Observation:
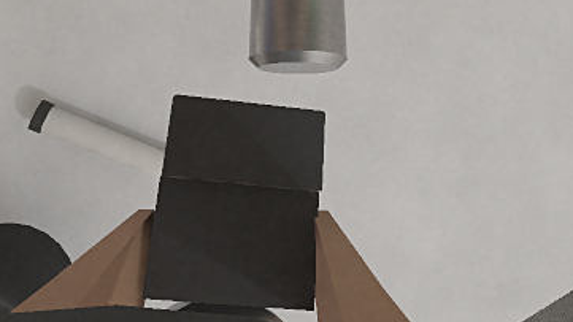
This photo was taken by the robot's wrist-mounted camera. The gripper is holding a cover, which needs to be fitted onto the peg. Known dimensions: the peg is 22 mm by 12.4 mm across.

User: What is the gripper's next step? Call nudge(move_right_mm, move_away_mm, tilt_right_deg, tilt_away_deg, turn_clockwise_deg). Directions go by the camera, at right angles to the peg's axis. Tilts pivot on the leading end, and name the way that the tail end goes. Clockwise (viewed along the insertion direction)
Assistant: nudge(10.8, 10.7, 3, -4, -13)

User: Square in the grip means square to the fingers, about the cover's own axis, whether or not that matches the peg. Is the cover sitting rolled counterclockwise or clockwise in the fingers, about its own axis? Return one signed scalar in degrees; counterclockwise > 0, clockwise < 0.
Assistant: -10

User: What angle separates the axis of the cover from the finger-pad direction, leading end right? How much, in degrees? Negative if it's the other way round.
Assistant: 4

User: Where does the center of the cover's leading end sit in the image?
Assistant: (244, 110)

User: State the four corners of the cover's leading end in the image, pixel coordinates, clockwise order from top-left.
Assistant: (173, 93), (327, 111), (304, 124), (172, 110)

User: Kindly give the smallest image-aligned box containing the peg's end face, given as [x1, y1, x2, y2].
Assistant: [257, 62, 338, 74]

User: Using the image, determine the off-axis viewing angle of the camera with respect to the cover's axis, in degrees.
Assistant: 80

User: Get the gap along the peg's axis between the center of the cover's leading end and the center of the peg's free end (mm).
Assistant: 12.2

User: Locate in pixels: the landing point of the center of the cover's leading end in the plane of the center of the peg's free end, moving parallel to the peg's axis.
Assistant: (247, 51)
